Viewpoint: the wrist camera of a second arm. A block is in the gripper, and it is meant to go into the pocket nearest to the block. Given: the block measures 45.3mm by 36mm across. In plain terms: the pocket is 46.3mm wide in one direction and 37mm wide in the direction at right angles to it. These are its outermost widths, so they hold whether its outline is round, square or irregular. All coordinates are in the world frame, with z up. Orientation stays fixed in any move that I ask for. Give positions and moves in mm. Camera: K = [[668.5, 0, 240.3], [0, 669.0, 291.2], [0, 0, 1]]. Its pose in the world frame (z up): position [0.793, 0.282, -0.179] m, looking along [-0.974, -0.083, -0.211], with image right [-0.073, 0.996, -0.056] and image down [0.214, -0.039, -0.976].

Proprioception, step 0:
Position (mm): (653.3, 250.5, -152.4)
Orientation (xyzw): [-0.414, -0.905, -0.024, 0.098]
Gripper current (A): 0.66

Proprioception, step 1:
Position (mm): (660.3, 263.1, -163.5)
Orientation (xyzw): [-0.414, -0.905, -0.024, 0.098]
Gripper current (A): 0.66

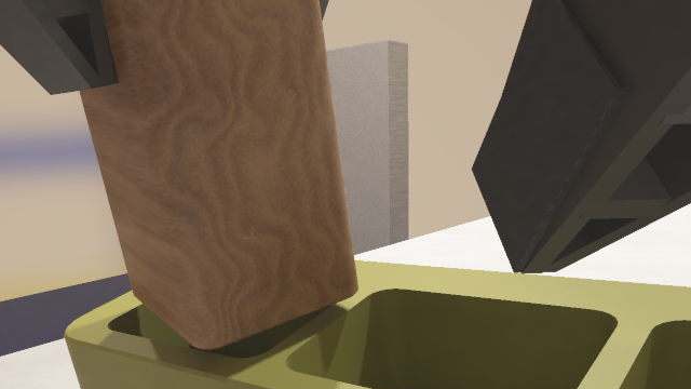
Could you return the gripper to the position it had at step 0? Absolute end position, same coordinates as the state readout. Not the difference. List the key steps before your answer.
Now at (660.3, 263.1, -163.5)
Move by (-7.0, -12.6, 11.1)
x: 660.3 - 7.0 = 653.3
y: 263.1 - 12.6 = 250.5
z: -163.5 + 11.1 = -152.4
Answer: (653.3, 250.5, -152.4)
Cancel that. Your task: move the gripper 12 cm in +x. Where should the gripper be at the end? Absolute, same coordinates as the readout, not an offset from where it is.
(780.3, 263.1, -163.5)
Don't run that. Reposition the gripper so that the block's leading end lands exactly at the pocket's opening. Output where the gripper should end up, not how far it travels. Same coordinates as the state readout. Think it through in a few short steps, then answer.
Now at (660.3, 263.1, -163.5)
Move by (-3.0, -2.9, -3.7)
x: 660.3 - 3.0 = 657.3
y: 263.1 - 2.9 = 260.2
z: -163.5 - 3.7 = -167.2
Answer: (657.3, 260.2, -167.2)
